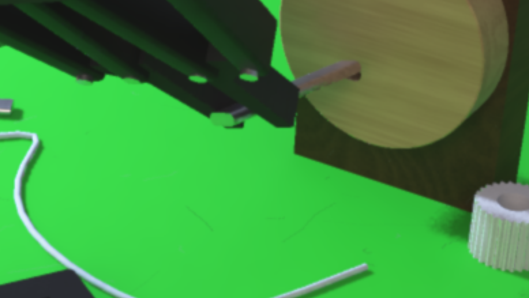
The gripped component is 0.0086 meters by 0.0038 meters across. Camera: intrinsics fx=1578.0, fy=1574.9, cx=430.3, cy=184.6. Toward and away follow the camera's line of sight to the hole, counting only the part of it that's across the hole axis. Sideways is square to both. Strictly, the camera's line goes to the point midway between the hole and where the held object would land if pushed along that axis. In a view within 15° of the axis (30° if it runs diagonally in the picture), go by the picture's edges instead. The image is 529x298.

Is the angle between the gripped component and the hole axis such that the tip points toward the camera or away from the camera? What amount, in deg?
toward, 2 degrees

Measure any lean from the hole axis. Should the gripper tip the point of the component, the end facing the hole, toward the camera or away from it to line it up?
Away from it

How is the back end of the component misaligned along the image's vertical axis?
Tilted up

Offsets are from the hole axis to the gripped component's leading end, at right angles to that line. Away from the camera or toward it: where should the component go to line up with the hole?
Away from it

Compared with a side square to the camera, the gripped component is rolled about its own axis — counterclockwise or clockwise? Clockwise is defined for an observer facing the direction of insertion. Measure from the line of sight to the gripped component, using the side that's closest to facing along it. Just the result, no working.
clockwise

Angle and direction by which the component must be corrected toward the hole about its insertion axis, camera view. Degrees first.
18° clockwise

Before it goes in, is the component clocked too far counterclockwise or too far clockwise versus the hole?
counterclockwise

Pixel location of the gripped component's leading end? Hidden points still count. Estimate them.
(349, 66)

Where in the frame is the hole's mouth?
(347, 71)

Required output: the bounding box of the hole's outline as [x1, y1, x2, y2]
[333, 62, 361, 81]

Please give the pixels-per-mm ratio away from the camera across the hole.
2.6

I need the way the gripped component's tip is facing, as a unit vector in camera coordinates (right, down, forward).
[0.54, -0.30, 0.78]

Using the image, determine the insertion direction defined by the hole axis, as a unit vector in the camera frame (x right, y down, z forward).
[0.43, -0.41, 0.80]

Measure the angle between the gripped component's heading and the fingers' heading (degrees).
36 degrees

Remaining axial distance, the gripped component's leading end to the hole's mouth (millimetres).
7 mm

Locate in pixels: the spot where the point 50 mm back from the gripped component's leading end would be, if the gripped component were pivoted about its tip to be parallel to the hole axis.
(265, 129)

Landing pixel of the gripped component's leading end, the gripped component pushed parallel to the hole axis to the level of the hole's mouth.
(360, 58)

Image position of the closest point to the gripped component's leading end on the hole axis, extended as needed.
(336, 79)
